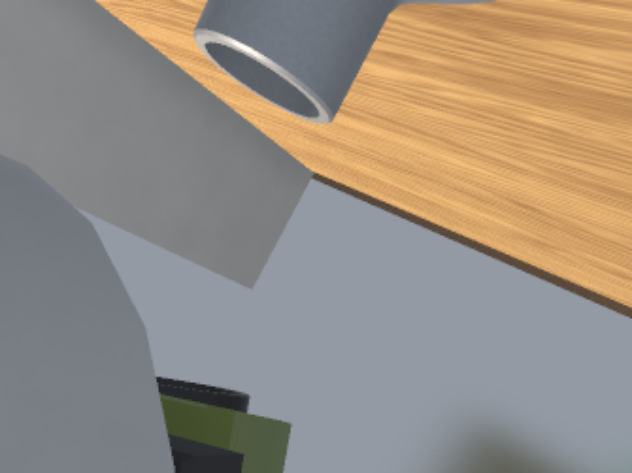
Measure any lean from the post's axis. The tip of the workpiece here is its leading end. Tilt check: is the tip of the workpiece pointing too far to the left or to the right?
left
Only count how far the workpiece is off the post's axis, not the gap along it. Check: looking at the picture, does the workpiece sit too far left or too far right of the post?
Too far right
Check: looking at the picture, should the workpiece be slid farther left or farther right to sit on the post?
Farther left
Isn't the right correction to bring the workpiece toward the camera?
No
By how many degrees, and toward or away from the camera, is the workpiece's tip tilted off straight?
13 degrees, away from the camera.
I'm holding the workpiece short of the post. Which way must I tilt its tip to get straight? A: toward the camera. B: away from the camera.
A
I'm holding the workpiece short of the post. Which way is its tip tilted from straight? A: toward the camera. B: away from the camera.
B
